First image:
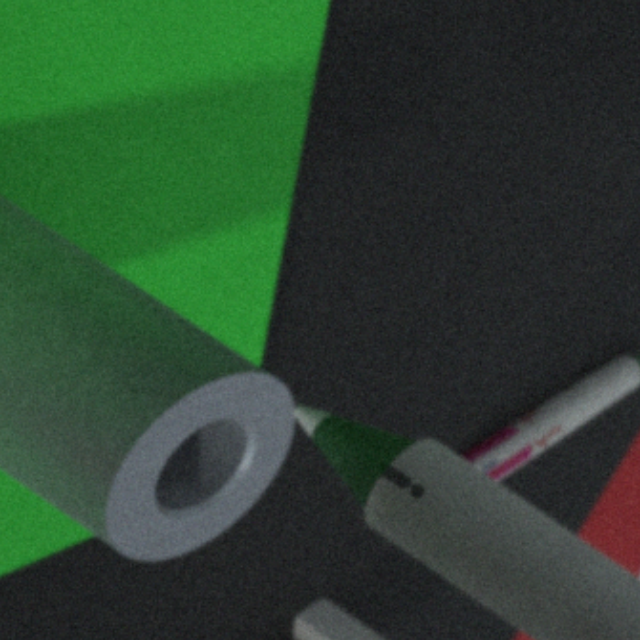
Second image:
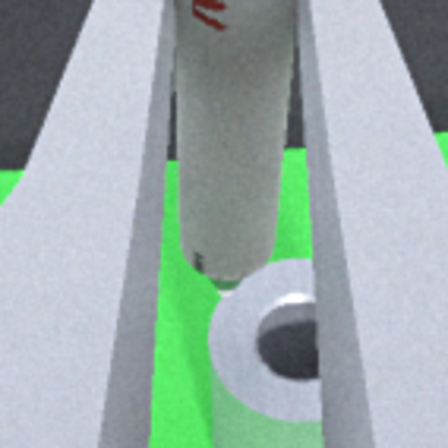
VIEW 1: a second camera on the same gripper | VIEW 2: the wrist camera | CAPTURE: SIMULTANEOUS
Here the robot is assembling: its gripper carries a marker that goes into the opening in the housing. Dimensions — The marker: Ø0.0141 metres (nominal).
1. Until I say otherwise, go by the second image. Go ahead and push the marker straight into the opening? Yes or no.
No. Shift the marker 12 mm right and 5 mm to the near side. Then slide it straight in.
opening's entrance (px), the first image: [207, 467]
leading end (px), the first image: [297, 410]
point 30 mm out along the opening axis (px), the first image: [387, 589]
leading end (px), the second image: [225, 293]
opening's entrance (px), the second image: [301, 337]
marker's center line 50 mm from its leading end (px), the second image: [231, 113]
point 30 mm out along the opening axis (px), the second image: [310, 251]
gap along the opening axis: 6 mm
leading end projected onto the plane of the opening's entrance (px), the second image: [225, 310]
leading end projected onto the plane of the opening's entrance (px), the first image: [259, 384]

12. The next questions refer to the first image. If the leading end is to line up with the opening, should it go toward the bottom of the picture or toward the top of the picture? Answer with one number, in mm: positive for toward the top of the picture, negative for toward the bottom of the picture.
-13

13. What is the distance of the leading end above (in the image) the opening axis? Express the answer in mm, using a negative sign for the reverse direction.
13
